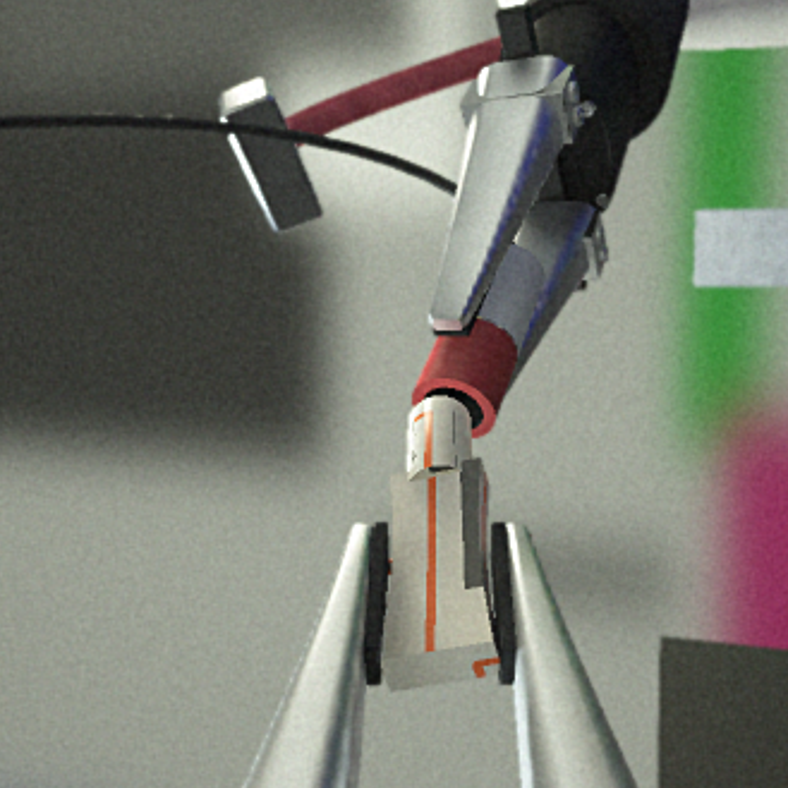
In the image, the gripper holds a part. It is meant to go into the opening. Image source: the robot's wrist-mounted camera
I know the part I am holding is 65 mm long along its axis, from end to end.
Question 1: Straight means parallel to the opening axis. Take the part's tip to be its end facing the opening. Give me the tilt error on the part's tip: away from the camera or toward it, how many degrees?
Away from the camera, 16.3°

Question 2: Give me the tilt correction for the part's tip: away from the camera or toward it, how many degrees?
Toward the camera, 16.3°

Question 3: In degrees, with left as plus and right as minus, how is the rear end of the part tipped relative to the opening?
-13.7°

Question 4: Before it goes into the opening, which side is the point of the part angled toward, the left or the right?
It's angled toward the left.

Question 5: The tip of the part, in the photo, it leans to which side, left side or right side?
left

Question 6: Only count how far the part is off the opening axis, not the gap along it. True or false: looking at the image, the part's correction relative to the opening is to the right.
True

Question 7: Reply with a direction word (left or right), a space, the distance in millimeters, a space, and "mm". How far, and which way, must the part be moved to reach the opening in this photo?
right 2 mm

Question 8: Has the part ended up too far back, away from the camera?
No
